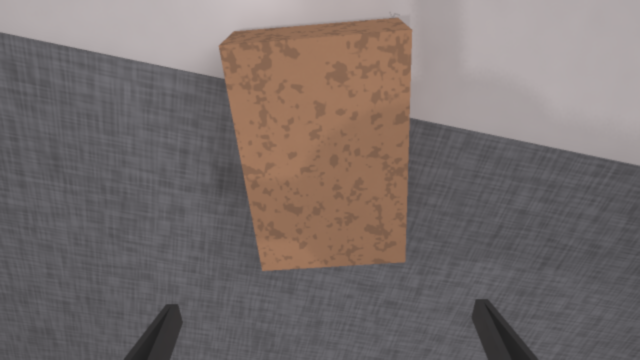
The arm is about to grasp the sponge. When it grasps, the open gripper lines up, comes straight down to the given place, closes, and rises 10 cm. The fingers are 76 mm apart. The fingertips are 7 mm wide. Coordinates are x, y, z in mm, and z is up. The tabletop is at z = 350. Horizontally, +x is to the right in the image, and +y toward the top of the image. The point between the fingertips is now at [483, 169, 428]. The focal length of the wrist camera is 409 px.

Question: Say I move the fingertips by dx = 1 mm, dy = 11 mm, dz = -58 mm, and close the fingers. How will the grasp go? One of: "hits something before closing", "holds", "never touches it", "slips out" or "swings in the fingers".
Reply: holds
